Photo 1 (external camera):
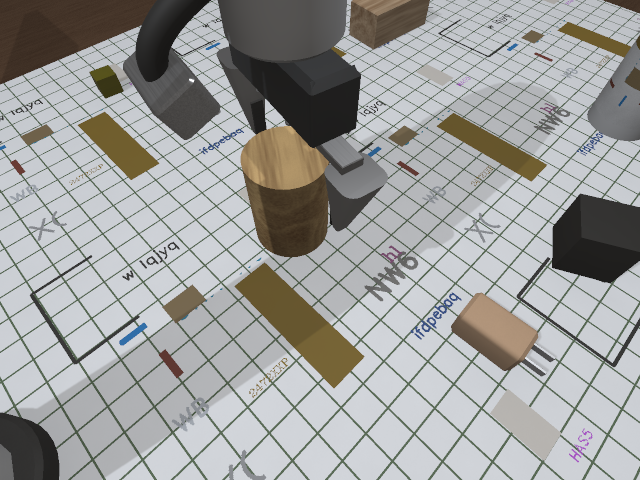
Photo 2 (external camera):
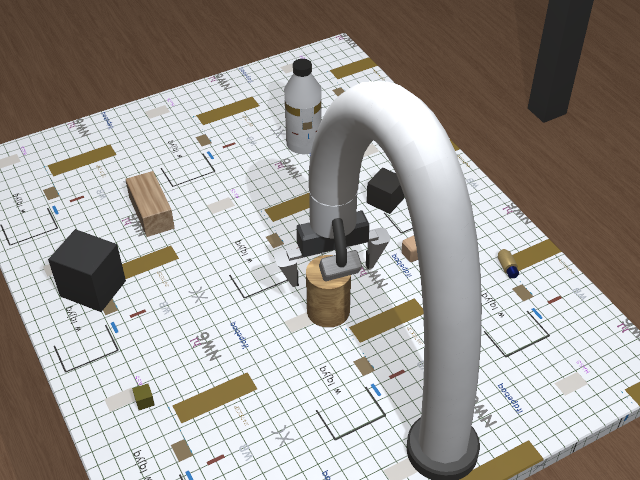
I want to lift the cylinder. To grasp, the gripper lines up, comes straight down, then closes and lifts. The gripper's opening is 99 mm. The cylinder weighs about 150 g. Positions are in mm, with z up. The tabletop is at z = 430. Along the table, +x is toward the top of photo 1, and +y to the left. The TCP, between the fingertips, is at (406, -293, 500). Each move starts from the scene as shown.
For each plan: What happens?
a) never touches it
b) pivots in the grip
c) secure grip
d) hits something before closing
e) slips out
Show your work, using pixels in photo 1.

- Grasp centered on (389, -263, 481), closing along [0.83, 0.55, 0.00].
Open fingertips: (225, 167) and (290, 257)
Their height above the table: 51 mm
Way in: clear.
The fingers overlap it by 32 mm from their tips.
They meet a corner or a slope.
That's too steep for friction to hold.
Answer: e

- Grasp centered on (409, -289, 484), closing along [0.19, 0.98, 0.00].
Open fingertips: (228, 176) and (357, 195)
Their height above the table: 54 mm
Way in: clear.
The fingers overlap it by 30 mm from their tips.
Width at the pads: 61 mm
Once gripped, the pads press on it head-on.
Weight: about 150 g
Center of mass: (289, 195), 1 mm horizontally from the middle of where it's gripped
The pads can hold that.
Answer: c

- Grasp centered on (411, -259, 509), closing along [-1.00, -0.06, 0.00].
Open fingertips: (249, 113) and (244, 215)
Their height above the table: 79 mm
Way in: clear.
The fingers overlap it by 5 mm from their tips.
They meet a corner or a slope.
That's too steep for friction to hold.
Answer: e

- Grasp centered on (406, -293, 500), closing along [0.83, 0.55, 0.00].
Open fingertips: (262, 134) and (335, 220)
Their height above the table: 70 mm
Way in: clear.
The fingers overlap it by 14 mm from their tips.
Width at the pads: 61 mm
Once gripped, the pads press on it head-on.
Weight: about 150 g
Center of mass: (289, 195), 4 mm horizontally from the middle of where it's gripped
The pads can hold that.
Answer: c

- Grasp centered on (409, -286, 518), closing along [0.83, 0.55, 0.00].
Open fingertips: (250, 113) and (325, 199)
Their height above the table: 88 mm
Way in: clear.
Between the pads: nothing. They close 4 mm short of it.
Answer: a
